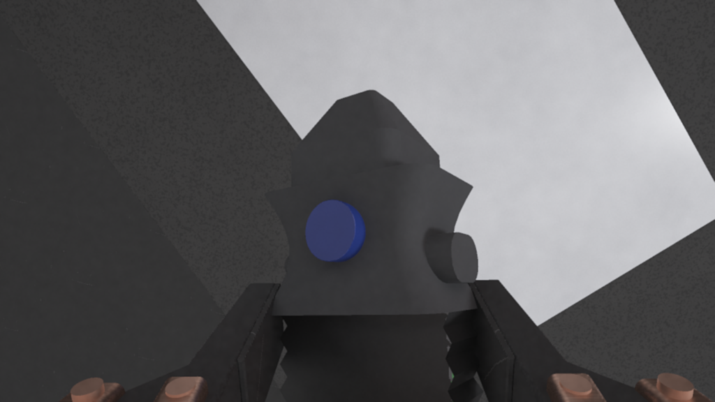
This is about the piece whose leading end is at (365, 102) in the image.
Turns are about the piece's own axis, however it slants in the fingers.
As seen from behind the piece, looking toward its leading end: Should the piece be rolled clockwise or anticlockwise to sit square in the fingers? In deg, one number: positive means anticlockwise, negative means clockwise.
-31
